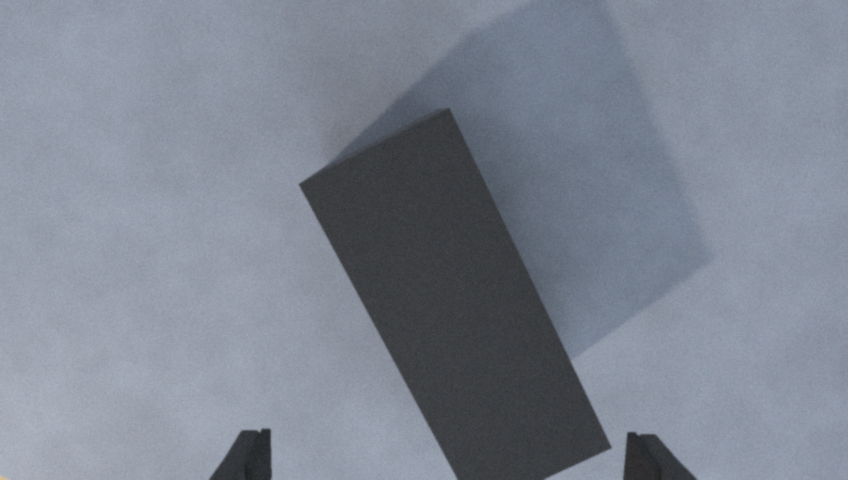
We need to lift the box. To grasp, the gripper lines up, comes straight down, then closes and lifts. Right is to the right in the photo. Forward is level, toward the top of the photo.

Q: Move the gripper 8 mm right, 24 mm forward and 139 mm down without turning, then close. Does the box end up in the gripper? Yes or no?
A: No

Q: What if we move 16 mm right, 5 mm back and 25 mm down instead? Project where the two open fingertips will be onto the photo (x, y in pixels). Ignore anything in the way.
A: [358, 418] and [651, 421]
